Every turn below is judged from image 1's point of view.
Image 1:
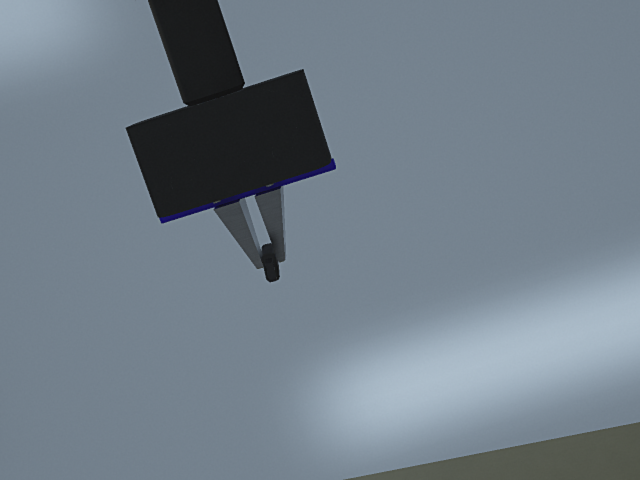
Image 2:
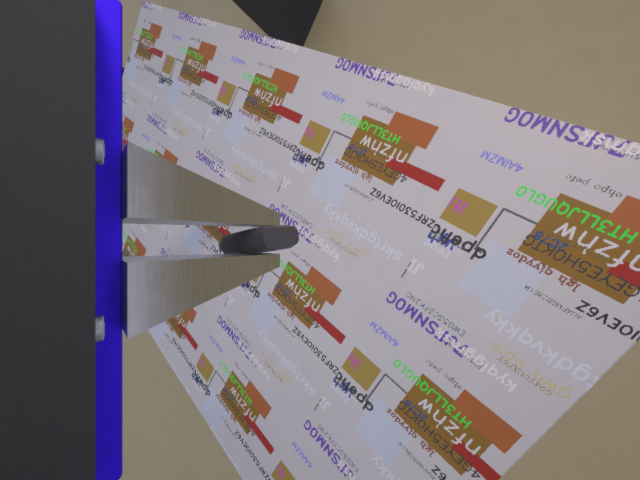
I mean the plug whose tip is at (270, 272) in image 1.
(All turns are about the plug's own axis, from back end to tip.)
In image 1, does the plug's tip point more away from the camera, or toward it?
toward

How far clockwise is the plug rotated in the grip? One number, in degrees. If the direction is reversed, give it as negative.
7
